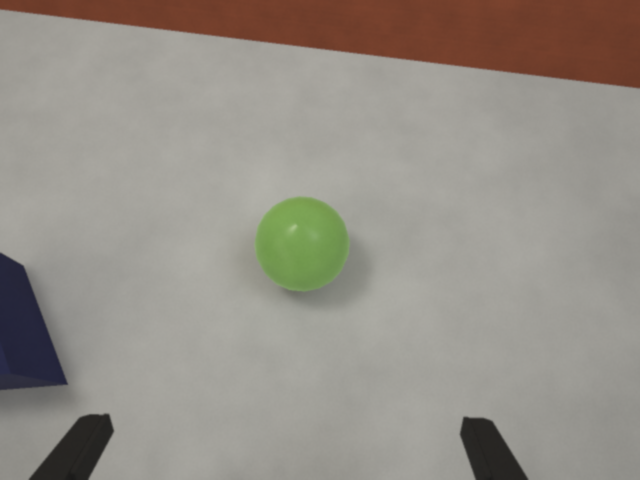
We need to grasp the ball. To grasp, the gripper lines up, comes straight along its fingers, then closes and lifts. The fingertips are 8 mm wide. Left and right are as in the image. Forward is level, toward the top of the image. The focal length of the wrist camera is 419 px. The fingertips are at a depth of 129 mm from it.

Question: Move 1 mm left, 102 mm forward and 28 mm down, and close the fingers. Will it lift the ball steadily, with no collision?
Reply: No
